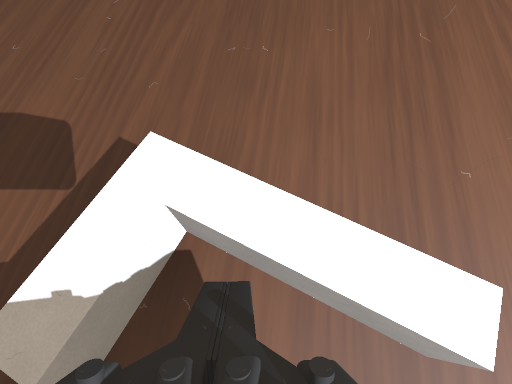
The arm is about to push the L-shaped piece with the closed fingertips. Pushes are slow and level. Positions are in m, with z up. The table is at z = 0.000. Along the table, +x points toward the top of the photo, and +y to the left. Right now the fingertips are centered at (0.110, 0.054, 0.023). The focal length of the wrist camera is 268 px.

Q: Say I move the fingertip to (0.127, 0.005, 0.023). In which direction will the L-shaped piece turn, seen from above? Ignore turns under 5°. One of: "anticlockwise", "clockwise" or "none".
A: anticlockwise
